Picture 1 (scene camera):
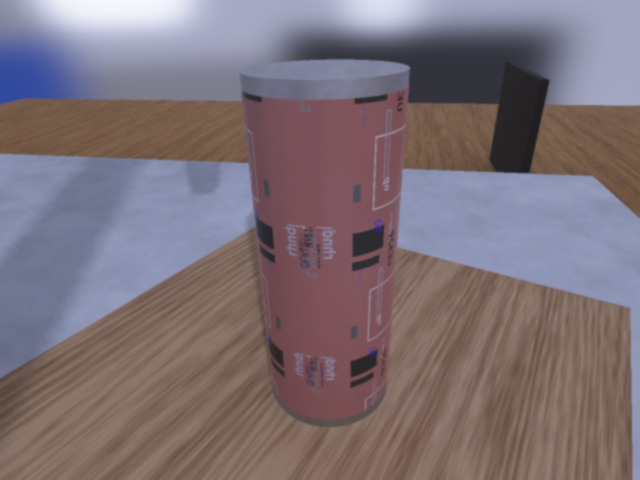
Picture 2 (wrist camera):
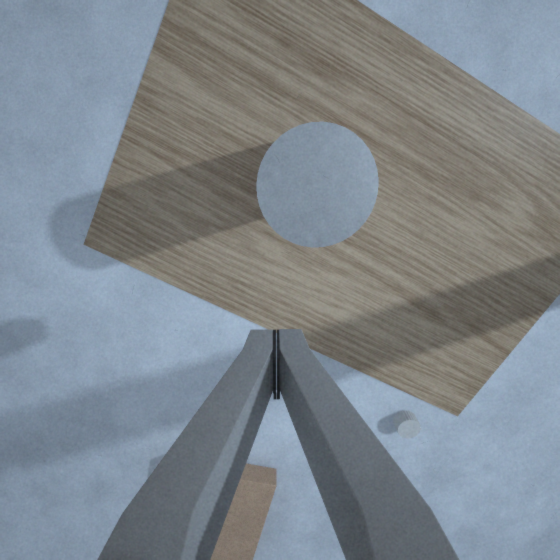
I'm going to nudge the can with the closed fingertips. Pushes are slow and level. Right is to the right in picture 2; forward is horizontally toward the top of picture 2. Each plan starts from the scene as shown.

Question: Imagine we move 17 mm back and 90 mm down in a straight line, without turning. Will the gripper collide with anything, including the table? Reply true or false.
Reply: false

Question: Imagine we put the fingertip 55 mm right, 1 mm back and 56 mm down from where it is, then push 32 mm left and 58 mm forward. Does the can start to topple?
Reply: Yes

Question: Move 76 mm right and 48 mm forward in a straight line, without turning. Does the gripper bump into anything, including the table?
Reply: No.

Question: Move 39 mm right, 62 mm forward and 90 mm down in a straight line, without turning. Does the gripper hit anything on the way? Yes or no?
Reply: Yes

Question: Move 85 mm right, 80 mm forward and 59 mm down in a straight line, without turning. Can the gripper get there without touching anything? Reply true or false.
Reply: false
